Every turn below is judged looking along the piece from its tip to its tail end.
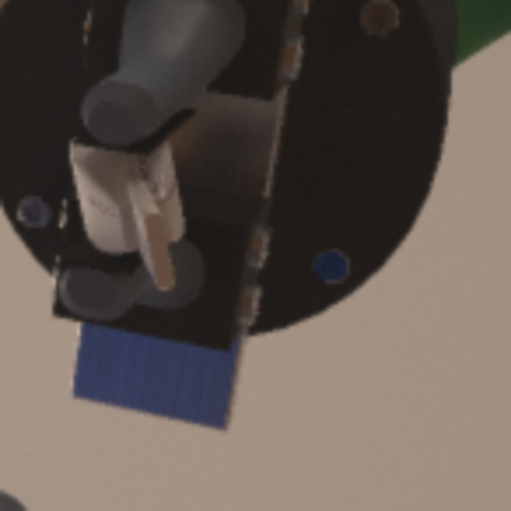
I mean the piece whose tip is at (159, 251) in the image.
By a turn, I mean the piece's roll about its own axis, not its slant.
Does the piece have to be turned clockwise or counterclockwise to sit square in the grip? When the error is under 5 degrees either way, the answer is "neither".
clockwise
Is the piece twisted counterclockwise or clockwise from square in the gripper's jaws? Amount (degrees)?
counterclockwise, 19 degrees
